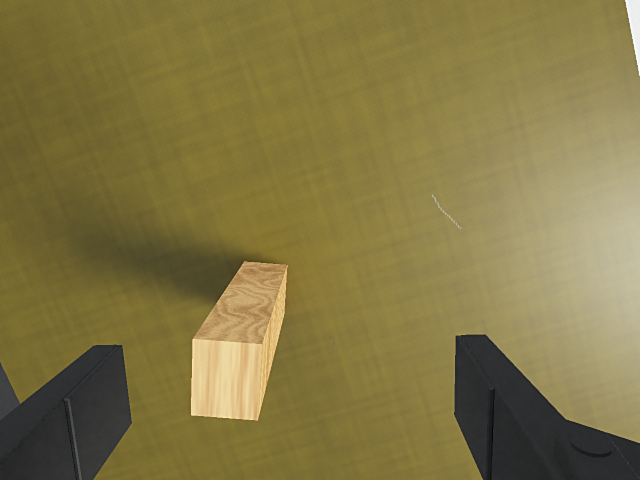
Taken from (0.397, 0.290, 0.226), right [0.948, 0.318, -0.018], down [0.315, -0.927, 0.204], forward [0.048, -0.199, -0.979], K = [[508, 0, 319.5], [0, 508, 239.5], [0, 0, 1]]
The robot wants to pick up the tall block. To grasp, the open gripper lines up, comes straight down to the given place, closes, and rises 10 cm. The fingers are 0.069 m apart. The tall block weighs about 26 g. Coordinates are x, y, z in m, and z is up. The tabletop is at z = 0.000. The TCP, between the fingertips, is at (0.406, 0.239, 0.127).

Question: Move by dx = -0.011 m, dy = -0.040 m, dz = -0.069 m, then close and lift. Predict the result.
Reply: It's held firmly, and lifts cleanly.

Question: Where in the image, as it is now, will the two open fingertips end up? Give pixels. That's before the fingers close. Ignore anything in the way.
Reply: (145, 379) and (337, 374)

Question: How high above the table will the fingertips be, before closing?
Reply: 0.058 m
